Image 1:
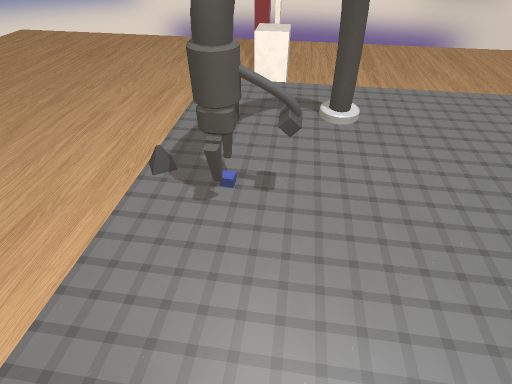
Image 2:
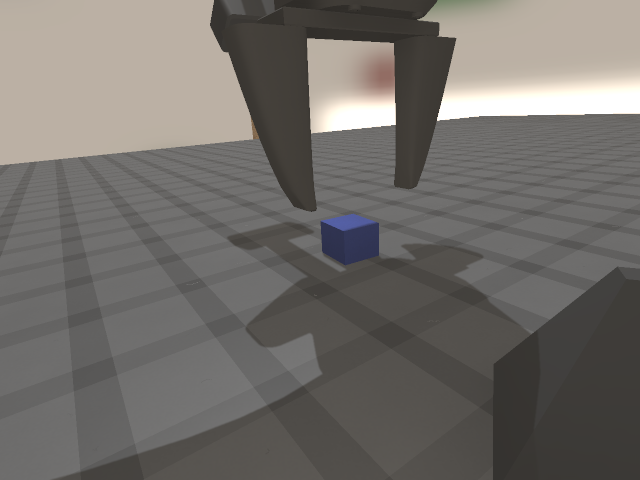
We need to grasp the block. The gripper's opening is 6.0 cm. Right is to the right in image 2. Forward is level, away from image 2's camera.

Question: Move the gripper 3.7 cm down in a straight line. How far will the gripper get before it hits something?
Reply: About 3.3 cm
